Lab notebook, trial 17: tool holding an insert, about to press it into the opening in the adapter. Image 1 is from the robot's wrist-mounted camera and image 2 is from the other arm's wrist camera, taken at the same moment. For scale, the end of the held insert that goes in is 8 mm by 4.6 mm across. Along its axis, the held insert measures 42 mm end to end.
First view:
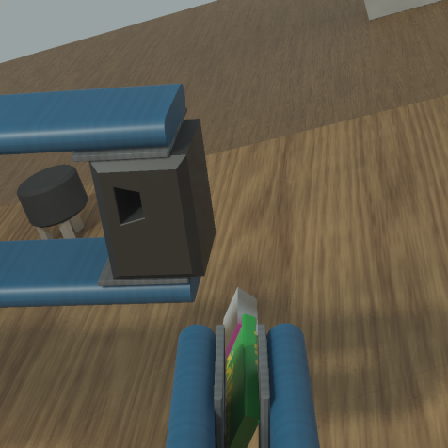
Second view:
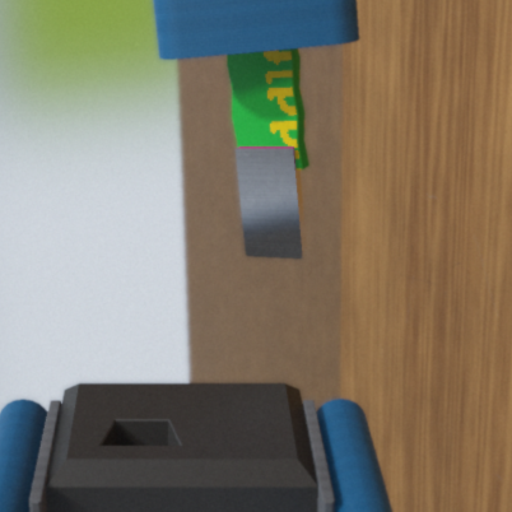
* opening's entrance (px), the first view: [129, 206]
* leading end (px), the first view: [241, 305]
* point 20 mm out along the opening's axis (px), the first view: [105, 257]
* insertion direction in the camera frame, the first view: [0.11, -0.46, 0.88]
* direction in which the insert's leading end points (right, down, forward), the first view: [-0.01, -0.35, 0.94]
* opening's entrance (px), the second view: [141, 432]
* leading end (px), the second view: [280, 252]
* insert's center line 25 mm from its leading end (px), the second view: [263, 62]
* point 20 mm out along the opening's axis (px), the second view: [139, 271]
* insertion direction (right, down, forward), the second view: [0.00, 0.95, 0.31]
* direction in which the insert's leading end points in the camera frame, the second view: [0.10, 0.98, 0.19]
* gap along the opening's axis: 12.2 mm
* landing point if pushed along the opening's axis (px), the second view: [278, 337]
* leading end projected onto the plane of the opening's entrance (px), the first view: [247, 272]
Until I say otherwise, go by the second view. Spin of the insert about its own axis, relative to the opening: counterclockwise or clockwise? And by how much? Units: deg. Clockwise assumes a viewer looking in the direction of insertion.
clockwise, 27 degrees
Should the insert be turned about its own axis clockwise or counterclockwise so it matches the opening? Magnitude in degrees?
counterclockwise, 27 degrees
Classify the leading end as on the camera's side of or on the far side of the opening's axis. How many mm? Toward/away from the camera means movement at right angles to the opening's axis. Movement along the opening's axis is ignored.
far side, 23.6 mm
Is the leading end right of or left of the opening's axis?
right
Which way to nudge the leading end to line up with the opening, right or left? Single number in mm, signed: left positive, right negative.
+16.7
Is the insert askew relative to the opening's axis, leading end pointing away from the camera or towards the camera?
towards
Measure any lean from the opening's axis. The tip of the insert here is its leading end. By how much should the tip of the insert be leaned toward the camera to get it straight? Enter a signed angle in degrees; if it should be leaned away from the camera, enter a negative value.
-7°
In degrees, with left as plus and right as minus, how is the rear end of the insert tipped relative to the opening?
+6°
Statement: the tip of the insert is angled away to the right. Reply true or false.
true
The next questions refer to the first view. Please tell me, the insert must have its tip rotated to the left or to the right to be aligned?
To the right.
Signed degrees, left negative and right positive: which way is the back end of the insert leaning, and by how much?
+4°
